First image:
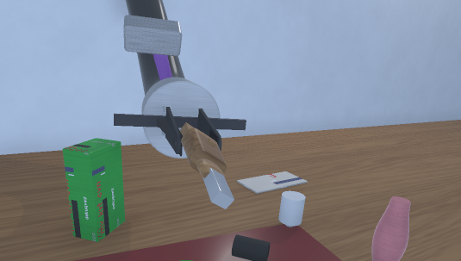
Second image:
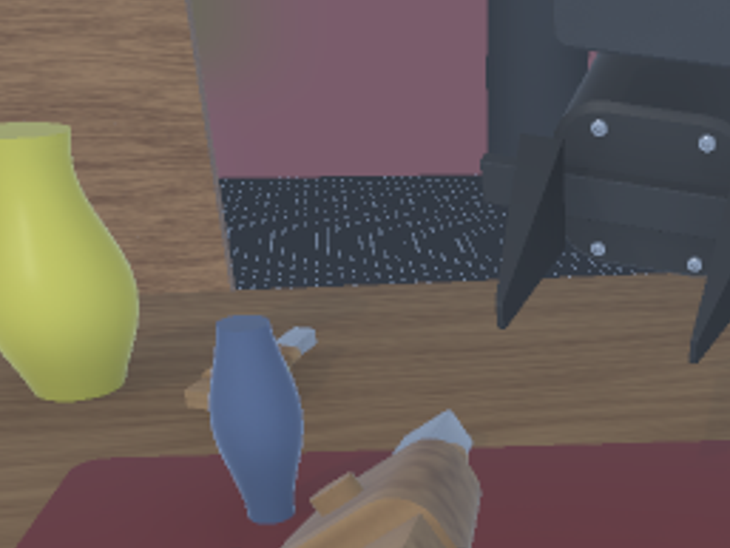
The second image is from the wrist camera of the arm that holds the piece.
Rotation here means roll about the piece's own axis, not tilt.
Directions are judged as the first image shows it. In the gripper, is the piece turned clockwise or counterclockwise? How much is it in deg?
clockwise, 32 deg
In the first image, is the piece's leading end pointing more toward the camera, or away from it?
toward
